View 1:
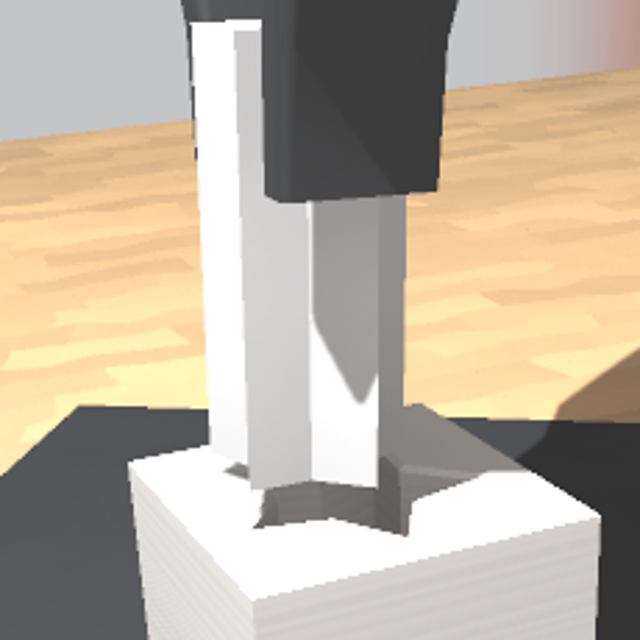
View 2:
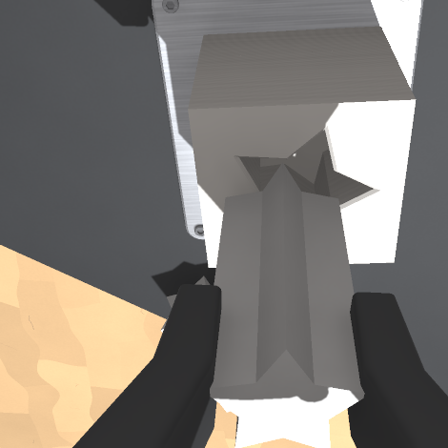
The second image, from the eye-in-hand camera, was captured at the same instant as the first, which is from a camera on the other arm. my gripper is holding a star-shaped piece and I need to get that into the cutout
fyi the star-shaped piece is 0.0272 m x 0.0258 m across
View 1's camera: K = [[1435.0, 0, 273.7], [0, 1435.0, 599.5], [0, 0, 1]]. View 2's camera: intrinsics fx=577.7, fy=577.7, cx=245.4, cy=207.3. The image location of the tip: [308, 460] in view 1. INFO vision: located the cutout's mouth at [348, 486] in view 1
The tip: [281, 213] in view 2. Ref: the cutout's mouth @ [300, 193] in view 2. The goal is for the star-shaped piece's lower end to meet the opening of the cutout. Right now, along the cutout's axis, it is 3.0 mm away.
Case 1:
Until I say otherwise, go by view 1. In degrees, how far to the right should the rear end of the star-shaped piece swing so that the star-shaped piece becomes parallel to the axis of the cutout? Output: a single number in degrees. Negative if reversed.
-2

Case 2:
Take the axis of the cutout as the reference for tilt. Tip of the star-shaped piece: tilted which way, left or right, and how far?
2° to the left

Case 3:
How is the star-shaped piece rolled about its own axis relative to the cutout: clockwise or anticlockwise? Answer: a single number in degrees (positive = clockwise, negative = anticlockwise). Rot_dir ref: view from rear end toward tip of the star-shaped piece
-16

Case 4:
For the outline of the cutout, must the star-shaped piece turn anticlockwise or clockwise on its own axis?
Clockwise

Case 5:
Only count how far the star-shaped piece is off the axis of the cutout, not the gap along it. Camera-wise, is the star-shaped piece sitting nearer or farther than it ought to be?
farther

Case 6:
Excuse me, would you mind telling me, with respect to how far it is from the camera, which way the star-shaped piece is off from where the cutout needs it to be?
Too far from the camera

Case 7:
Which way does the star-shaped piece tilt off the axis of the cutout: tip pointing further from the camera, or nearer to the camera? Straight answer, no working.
Nearer

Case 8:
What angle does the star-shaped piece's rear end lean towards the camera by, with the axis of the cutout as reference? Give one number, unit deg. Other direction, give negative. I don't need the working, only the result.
-2

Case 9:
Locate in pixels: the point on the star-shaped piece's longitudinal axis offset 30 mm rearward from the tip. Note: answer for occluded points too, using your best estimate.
[305, 240]

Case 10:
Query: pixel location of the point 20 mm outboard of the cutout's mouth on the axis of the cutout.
[342, 345]

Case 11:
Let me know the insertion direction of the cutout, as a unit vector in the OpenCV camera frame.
[0.06, 0.89, 0.46]

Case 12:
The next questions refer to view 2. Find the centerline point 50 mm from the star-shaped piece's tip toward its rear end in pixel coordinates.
[283, 378]

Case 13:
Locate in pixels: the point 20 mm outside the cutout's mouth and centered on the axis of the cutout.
[305, 247]

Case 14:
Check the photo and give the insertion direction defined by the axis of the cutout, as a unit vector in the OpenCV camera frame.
[0.02, -0.61, 0.80]

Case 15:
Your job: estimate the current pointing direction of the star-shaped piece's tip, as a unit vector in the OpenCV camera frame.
[0.04, -0.56, 0.82]

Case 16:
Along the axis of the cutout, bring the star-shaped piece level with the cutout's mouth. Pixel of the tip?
[281, 205]

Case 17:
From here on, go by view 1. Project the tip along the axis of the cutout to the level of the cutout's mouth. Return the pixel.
[309, 480]
